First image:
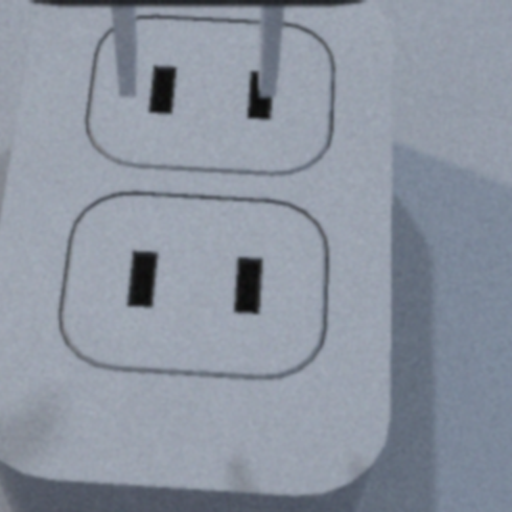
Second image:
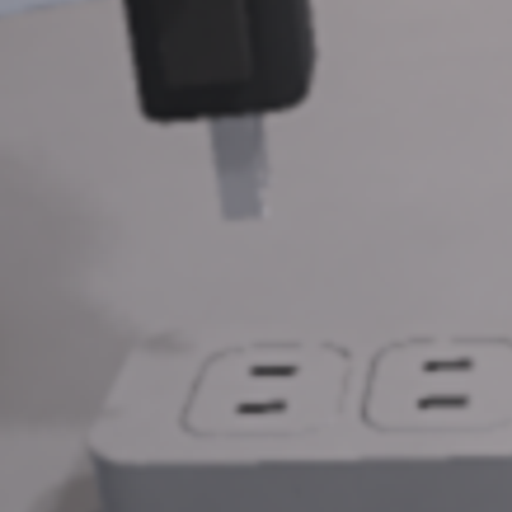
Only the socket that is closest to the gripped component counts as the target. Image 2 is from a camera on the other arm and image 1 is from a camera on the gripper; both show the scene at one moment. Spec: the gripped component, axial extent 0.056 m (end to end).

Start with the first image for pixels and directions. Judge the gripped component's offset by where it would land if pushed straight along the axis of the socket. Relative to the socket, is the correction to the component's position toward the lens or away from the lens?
Toward the lens

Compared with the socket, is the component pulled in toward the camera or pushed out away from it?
Pushed out

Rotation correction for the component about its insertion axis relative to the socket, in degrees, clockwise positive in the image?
+4

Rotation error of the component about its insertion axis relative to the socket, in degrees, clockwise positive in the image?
-4

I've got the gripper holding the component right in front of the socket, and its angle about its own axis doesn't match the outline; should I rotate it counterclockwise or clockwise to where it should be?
Rotate it 4° clockwise.
